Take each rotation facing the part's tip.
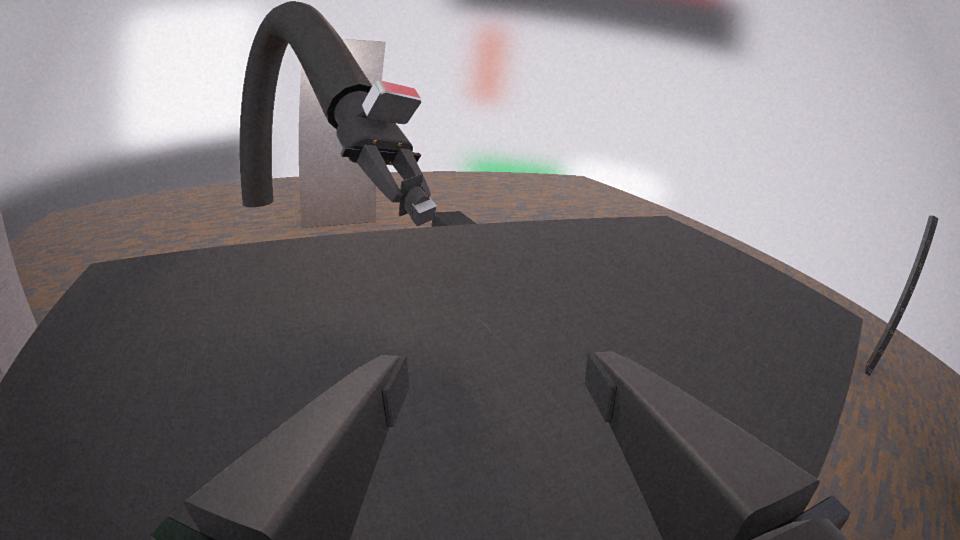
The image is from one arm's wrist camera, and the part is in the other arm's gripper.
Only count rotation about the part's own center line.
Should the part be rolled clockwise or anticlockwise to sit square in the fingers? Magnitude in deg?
Clockwise, 23 degrees
